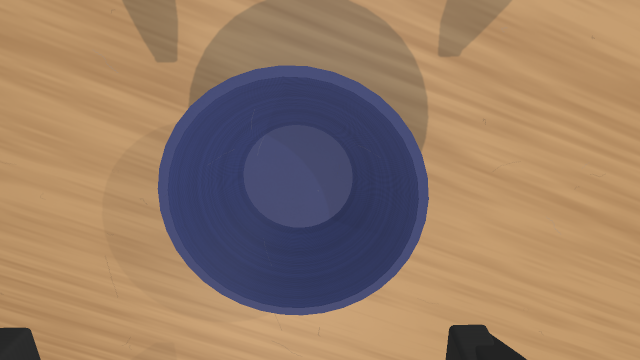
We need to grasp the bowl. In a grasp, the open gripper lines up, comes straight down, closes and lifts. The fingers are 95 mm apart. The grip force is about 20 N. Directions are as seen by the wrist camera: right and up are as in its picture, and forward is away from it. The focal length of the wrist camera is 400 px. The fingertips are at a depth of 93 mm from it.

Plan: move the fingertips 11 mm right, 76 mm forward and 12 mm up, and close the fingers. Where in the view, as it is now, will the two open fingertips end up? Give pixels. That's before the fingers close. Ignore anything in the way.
[190, 245] and [415, 243]

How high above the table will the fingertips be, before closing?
12 mm

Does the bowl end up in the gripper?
Yes
